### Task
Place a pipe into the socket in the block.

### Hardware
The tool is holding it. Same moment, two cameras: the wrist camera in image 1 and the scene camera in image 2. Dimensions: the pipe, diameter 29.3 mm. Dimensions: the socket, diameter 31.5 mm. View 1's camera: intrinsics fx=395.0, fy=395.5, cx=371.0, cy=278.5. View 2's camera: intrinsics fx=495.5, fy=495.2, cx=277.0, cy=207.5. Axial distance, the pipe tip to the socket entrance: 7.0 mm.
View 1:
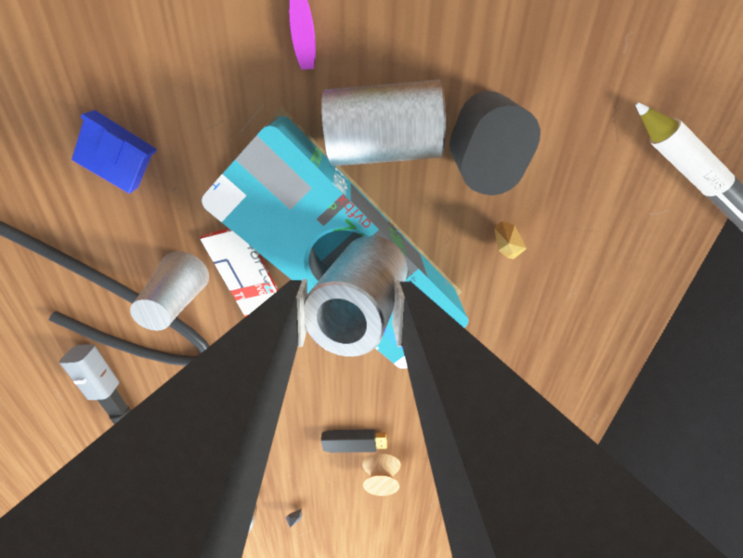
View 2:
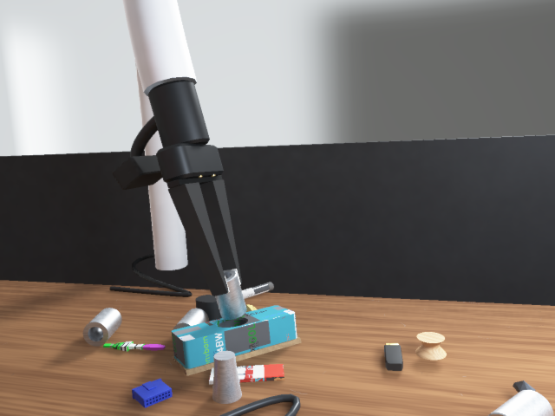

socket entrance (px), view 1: (343, 264)
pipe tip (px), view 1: (374, 267)
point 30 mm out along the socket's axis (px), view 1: (341, 299)
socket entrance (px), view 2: (231, 322)
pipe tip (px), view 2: (234, 312)
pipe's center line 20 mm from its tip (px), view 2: (229, 296)
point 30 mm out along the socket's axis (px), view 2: (229, 295)
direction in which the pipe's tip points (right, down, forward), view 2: [0.22, 0.92, 0.33]
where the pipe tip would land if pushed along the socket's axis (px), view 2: (234, 318)
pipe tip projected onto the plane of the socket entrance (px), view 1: (373, 260)
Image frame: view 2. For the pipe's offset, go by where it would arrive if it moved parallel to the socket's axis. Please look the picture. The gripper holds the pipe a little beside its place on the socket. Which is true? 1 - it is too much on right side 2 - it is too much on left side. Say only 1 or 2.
1
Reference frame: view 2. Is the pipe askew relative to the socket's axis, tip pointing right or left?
right
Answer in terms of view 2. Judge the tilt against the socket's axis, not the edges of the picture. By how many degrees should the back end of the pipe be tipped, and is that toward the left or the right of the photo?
9.2°, toward the right.
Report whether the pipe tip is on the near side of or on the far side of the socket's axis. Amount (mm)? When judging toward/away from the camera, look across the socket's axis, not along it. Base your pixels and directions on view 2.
far side, 13.3 mm
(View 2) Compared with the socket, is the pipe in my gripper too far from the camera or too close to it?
It's too far from the camera.
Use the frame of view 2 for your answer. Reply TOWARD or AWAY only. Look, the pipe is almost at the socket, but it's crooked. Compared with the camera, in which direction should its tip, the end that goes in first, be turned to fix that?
TOWARD
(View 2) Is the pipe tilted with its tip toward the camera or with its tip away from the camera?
It's tilted 14.1° with its tip away from the camera.
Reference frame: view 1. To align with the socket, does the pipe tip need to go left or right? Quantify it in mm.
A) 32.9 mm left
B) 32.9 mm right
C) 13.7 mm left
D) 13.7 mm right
C
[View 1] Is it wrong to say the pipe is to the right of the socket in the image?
No
